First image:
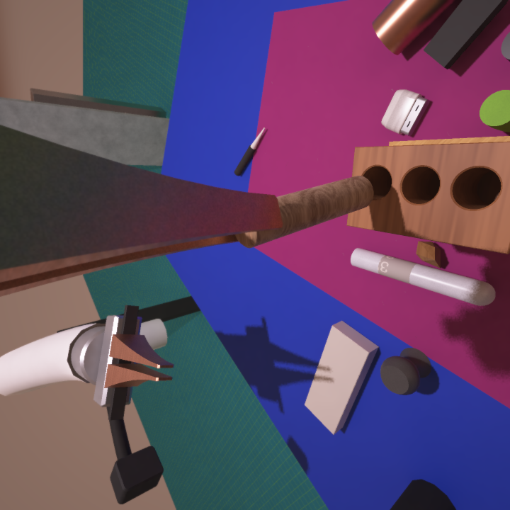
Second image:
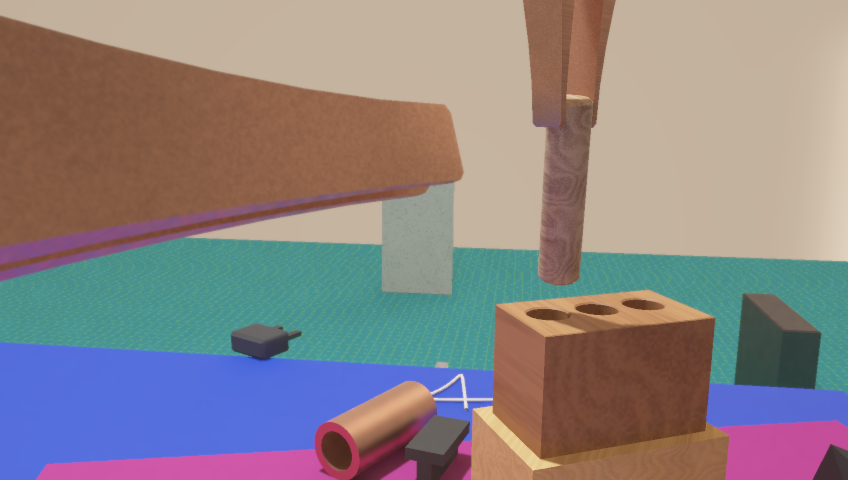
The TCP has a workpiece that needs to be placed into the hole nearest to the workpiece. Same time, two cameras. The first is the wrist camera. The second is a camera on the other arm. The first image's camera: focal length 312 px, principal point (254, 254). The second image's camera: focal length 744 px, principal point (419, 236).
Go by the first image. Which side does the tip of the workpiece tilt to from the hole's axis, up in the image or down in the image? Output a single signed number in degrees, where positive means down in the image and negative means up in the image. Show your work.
Tip at (360, 191)
50 mm back along its center line: (286, 214)
If it were straight, that would be at (292, 195)
The difference has a component of 20.0 px down in the image
At about 2.42 px/mm, that's 20.0 / 2.42 = 8.3 mm
Its rear end leans asin(8.3 / 50) = 10° that way, so its tip points up in the image
Answer: -10
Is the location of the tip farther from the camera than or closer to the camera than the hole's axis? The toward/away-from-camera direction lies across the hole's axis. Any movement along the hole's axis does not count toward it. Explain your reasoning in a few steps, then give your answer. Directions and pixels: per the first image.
The first image: tip at (360, 191), hole at (375, 183)
The second image: tip at (558, 277), hole at (547, 313)
Let g be the gap along the axis, d the offset away from the first image's camera, and s the offset downward in the first image
s ≈ 4.2 mm
In the first image it looks 6.6 mm out along the axis: 0.49 g + 0.87 d - 0.02 s = 6.6
In the second image it looks 14.6 mm out along the axis: 0.96 g - 0.16 d - 0.24 s = 14.6
Solving: g = 16.0 mm, d = -1.3 mm
Answer: Closer
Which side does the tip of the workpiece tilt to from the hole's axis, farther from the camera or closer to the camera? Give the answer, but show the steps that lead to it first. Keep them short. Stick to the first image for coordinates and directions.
Tip at (360, 191)
50 mm back along its center line: (286, 214)
If it were straight, that would be at (292, 195)
The difference has a component of 8.1 px farther from the camera
At about 1.74 px/mm, that's 8.1 / 1.74 = 4.7 mm
Its rear end leans asin(4.7 / 50) = 5° that way, so its tip points closer to the camera
Answer: Closer
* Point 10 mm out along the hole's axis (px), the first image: (365, 183)
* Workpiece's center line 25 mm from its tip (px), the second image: (562, 220)
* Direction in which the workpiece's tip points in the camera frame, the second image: [0.01, 0.93, 0.38]
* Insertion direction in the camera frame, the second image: [-0.01, 0.98, 0.20]
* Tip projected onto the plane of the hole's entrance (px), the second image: (556, 315)
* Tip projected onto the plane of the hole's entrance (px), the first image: (377, 191)
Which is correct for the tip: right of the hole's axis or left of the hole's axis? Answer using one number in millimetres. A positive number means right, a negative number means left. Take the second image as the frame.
3.6
